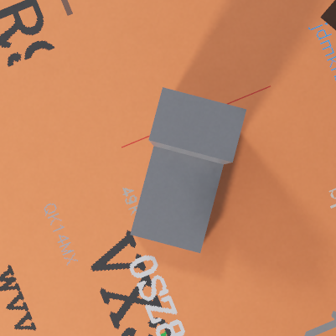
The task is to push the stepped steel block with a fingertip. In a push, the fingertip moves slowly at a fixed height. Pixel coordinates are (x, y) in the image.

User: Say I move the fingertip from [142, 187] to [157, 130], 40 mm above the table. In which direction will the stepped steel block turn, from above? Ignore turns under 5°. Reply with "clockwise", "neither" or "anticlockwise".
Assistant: clockwise
